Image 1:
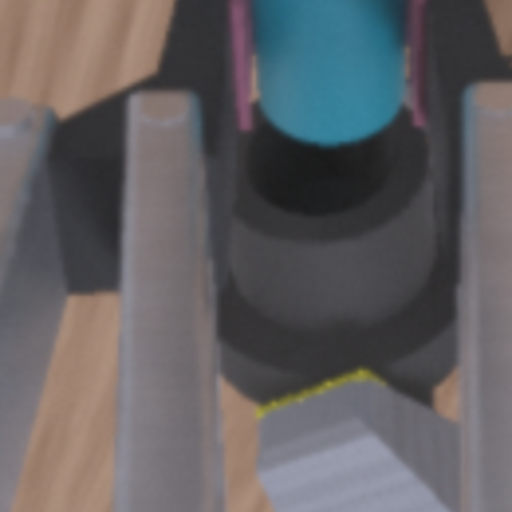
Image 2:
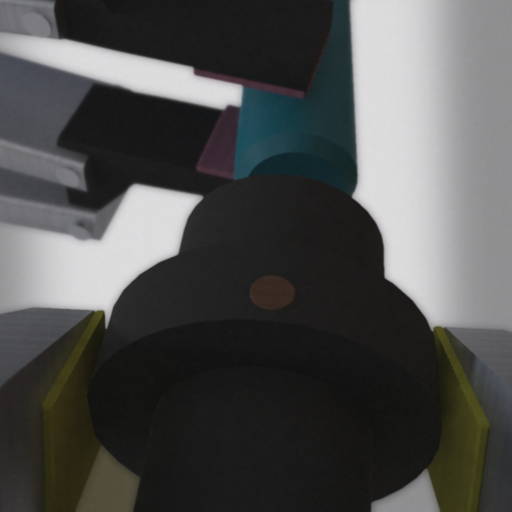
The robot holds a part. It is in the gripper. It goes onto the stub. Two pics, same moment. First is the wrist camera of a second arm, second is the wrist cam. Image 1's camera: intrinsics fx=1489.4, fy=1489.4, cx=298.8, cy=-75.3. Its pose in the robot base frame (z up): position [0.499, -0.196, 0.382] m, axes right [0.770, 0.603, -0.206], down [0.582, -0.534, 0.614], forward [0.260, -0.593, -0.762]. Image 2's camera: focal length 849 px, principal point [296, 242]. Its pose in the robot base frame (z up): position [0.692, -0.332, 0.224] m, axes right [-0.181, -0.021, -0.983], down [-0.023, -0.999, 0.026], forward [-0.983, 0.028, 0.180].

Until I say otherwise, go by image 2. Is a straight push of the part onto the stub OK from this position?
Not yet. Swing the part's rear end 3 degrees right and 4 degrees farther from the camera, pivoting on its leading end. Move the part 2 mm right and 2 mm closer to the camera. Then push it straight on.
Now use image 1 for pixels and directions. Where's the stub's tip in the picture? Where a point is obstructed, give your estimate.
[331, 94]
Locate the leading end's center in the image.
[320, 156]
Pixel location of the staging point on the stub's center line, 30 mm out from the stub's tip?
[335, 230]
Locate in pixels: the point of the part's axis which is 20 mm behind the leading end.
[332, 249]
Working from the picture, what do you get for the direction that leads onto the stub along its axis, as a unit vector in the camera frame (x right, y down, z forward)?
[-0.03, -0.73, -0.68]
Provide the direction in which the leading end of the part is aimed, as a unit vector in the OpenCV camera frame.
[-0.10, -0.76, -0.64]
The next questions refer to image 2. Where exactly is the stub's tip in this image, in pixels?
[295, 188]
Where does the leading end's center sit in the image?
[283, 249]
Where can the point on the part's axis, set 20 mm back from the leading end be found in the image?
[270, 360]
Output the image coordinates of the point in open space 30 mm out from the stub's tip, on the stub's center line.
[292, 354]
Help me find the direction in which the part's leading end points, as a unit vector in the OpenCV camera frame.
[0.07, -0.71, 0.70]
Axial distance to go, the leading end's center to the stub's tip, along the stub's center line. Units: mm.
11 mm
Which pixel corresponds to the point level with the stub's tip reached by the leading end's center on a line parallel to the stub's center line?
[285, 195]
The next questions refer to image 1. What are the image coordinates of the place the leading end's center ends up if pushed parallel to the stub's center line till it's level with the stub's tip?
[318, 104]
